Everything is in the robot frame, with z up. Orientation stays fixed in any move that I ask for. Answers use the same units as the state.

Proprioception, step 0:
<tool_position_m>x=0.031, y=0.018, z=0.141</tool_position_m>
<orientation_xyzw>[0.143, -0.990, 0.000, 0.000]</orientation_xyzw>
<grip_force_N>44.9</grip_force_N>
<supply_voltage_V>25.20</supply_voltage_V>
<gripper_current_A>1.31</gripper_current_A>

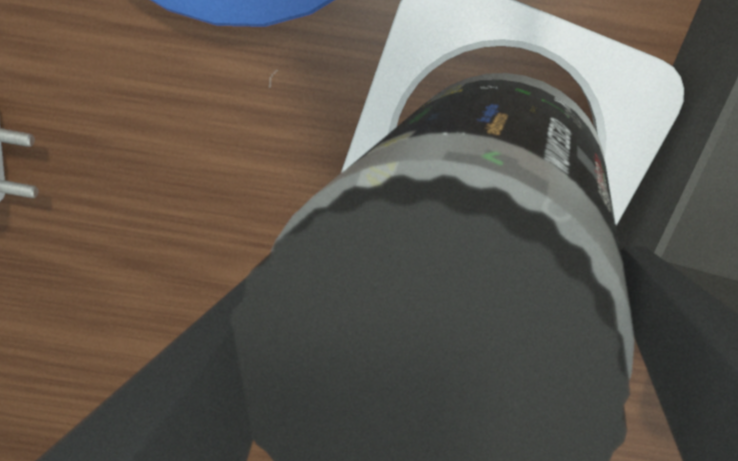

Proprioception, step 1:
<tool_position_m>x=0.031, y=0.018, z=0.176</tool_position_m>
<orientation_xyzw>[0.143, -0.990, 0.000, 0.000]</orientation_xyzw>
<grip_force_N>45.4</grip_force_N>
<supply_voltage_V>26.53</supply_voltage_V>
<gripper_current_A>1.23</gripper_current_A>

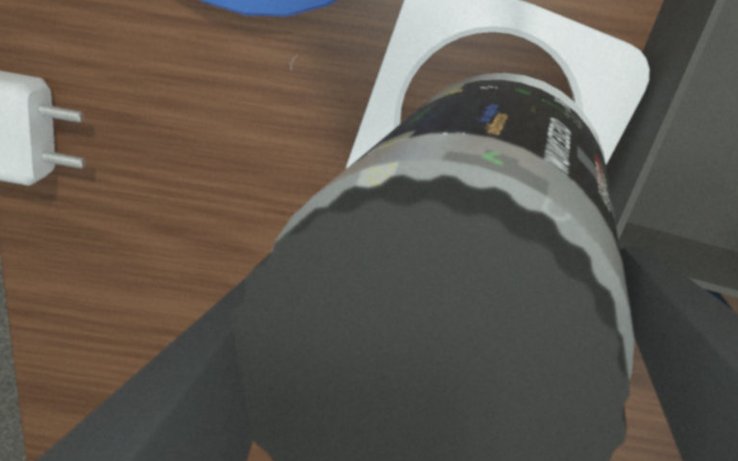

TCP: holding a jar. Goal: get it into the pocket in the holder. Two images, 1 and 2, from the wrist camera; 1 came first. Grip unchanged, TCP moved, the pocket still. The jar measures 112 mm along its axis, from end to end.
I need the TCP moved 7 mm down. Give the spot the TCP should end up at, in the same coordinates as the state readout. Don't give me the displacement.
x=0.031, y=0.018, z=0.169
